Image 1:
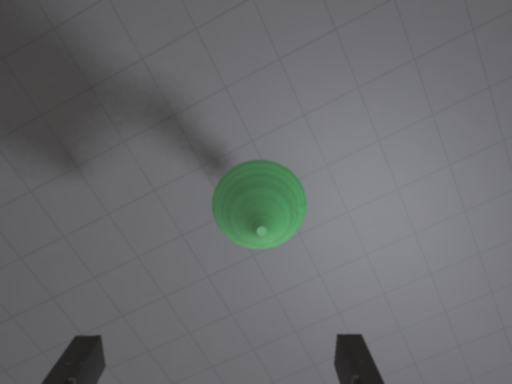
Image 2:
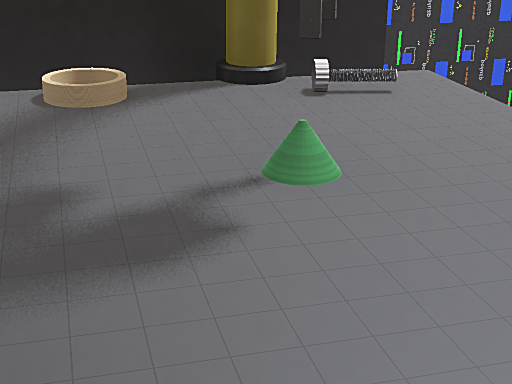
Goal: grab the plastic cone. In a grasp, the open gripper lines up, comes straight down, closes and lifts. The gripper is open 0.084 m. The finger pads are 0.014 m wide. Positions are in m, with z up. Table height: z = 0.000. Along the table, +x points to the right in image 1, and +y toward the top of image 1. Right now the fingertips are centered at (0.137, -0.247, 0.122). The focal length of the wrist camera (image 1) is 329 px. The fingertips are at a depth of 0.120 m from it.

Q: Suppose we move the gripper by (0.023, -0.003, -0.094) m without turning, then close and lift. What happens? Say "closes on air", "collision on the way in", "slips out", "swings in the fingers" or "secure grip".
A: slips out
